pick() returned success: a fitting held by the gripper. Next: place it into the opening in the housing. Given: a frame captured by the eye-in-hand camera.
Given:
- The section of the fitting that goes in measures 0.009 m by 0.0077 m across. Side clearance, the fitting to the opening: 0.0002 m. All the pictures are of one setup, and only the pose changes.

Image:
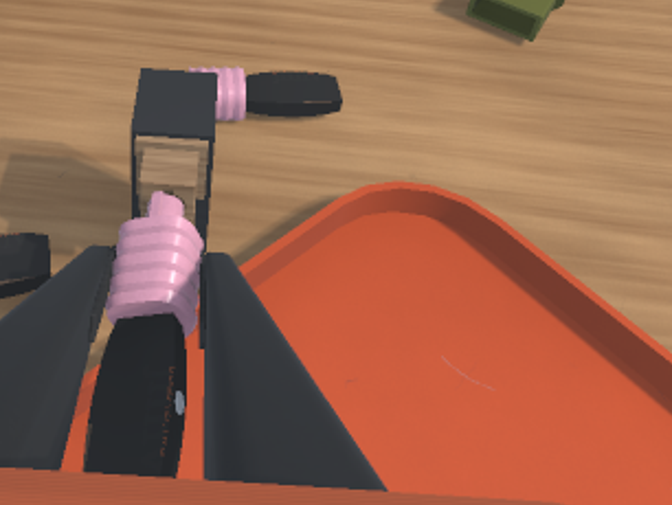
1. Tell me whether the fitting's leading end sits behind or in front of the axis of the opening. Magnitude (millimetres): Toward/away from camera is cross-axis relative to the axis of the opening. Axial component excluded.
in front, 2.1 mm

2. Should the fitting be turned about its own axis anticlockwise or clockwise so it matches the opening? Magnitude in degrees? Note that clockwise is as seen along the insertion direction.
clockwise, 22°

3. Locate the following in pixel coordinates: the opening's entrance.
(167, 205)

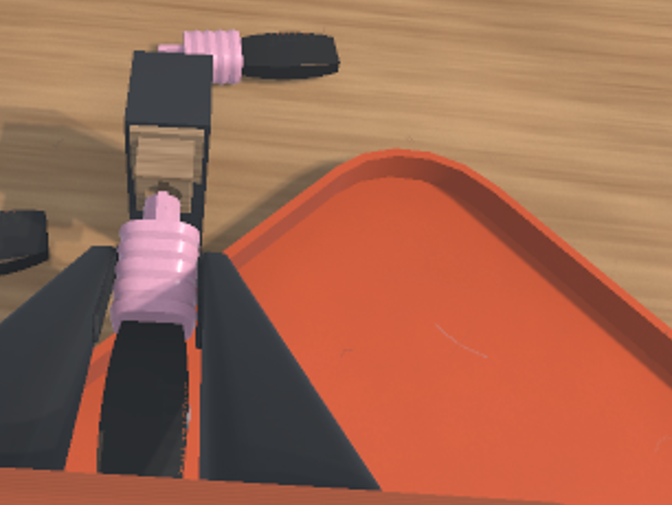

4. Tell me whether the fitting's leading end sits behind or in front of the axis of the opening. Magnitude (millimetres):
0.0 mm

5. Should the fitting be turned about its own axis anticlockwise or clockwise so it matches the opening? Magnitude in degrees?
0°

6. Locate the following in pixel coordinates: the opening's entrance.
(163, 195)

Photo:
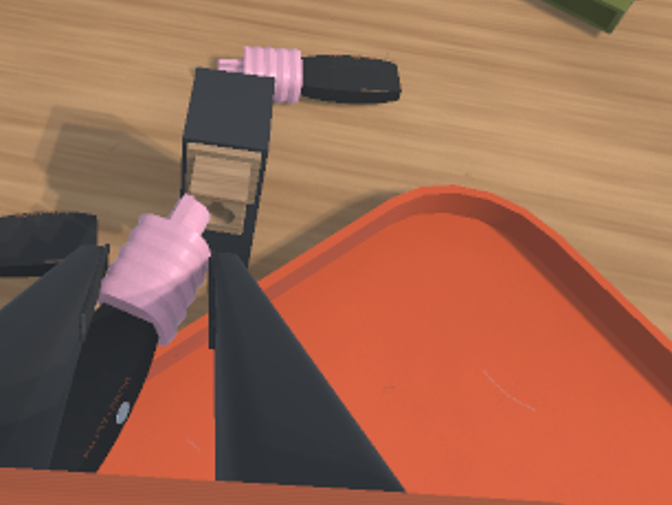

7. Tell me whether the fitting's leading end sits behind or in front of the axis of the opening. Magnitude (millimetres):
in front, 3.2 mm

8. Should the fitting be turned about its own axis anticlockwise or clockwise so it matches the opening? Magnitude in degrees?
clockwise, 14°

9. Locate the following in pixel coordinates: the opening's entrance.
(216, 214)

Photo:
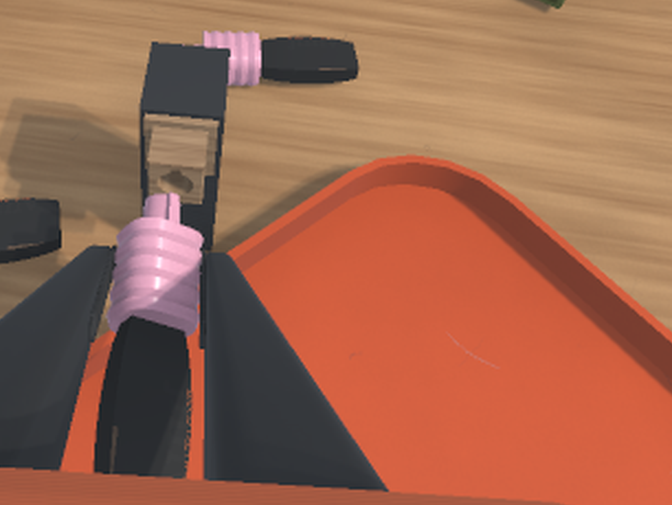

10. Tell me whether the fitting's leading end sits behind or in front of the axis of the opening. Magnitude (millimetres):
behind, 1.3 mm

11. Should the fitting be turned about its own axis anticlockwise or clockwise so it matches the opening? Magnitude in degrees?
anticlockwise, 30°

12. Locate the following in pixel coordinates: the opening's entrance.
(175, 184)

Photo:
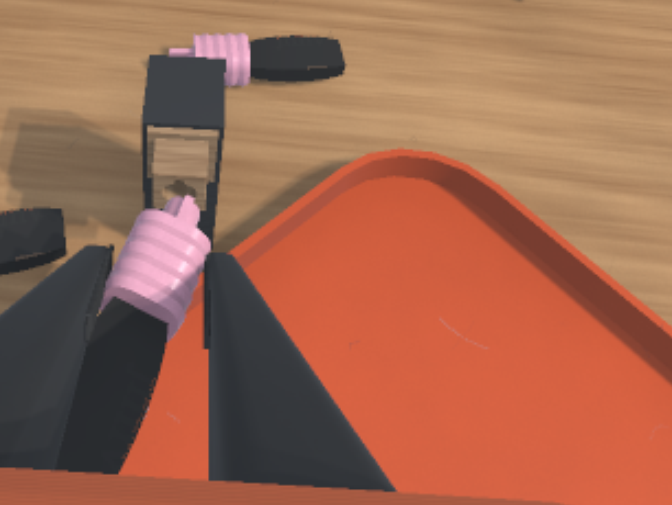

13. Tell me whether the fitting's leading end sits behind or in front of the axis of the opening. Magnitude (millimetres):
in front, 4.4 mm

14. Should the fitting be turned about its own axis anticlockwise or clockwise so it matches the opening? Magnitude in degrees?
anticlockwise, 15°

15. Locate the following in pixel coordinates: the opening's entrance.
(179, 193)

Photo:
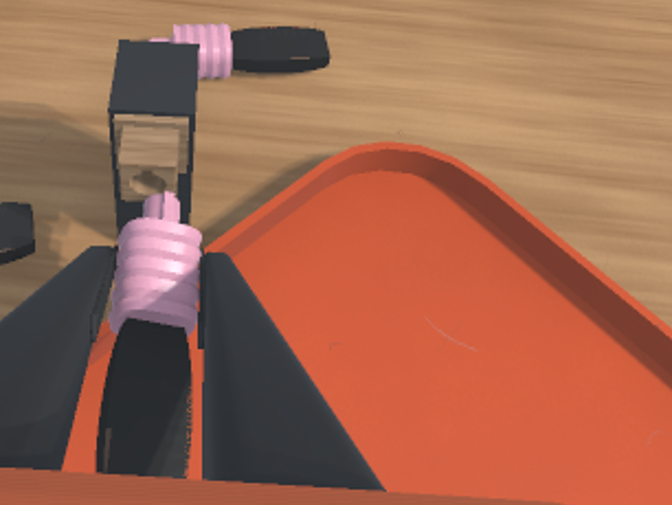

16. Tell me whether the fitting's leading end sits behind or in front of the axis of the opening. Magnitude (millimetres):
behind, 3.0 mm

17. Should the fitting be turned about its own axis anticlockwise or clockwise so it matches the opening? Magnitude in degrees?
anticlockwise, 17°

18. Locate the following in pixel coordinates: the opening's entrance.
(147, 184)

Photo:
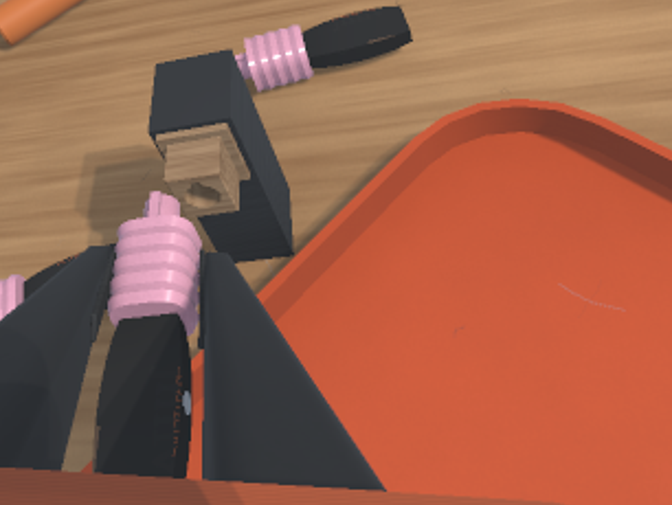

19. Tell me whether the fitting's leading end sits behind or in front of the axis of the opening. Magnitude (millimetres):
behind, 2.8 mm

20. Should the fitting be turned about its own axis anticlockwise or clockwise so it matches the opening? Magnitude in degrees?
anticlockwise, 2°

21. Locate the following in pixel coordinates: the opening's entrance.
(202, 196)

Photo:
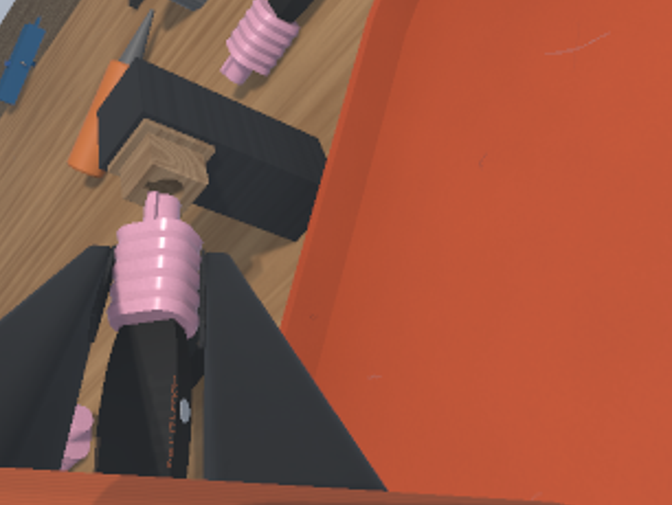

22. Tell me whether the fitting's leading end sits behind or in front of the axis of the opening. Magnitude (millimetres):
behind, 1.0 mm

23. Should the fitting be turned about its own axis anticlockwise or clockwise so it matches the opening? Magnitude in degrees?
anticlockwise, 32°

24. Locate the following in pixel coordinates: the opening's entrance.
(165, 192)
